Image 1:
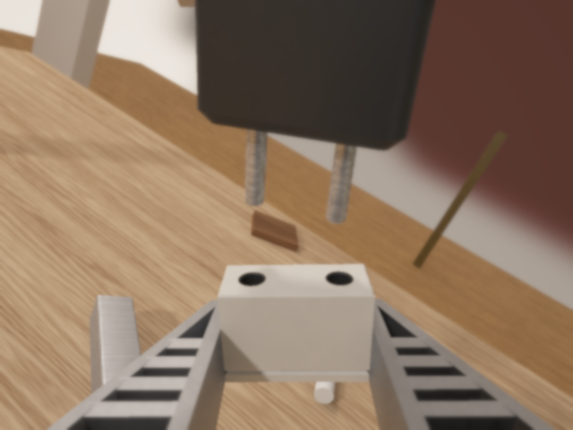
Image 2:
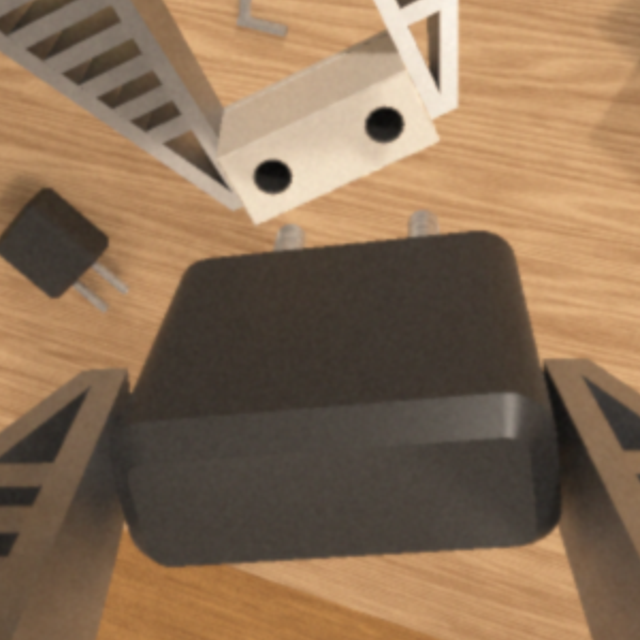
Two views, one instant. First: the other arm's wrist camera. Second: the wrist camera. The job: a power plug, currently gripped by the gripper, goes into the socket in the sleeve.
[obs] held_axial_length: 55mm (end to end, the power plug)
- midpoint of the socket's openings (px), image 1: (295, 278)
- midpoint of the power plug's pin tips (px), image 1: (293, 211)
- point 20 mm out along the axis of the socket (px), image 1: (294, 191)
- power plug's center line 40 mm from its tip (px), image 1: (312, 10)
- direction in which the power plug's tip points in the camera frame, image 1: [-0.07, 0.90, 0.44]
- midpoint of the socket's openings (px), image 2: (328, 151)
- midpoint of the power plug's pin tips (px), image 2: (356, 229)
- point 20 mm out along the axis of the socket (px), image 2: (335, 211)
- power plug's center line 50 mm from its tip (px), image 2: (334, 469)
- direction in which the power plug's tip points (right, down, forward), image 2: [0.08, -0.38, 0.92]
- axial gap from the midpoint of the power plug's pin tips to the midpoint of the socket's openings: 13 mm
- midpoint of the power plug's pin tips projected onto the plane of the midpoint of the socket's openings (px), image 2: (350, 190)
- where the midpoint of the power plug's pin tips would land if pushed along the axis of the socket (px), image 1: (294, 261)
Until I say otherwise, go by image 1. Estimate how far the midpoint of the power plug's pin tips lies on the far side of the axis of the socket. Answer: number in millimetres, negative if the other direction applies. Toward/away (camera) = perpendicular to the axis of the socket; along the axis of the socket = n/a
+8
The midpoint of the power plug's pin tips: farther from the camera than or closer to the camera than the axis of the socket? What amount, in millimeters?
farther, 8 mm
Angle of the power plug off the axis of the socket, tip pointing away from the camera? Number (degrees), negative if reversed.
+4
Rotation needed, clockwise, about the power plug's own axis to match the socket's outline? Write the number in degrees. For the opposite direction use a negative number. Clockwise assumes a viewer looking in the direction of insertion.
-17
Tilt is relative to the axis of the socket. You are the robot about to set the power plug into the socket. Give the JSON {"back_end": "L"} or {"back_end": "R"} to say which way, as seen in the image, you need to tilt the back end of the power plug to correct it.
{"back_end": "L"}
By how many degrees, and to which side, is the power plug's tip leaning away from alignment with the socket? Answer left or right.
5 degrees, left
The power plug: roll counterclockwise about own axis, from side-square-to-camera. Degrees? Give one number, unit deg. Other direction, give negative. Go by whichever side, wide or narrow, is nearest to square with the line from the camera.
-15
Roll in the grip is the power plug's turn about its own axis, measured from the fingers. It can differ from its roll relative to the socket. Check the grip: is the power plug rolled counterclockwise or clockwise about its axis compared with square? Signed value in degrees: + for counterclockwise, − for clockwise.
+7
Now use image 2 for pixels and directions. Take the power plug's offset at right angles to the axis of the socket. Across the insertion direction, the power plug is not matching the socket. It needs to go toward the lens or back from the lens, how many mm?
Toward the lens, 7 mm.
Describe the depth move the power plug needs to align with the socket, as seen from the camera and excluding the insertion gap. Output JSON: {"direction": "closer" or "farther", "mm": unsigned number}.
{"direction": "closer", "mm": 7}
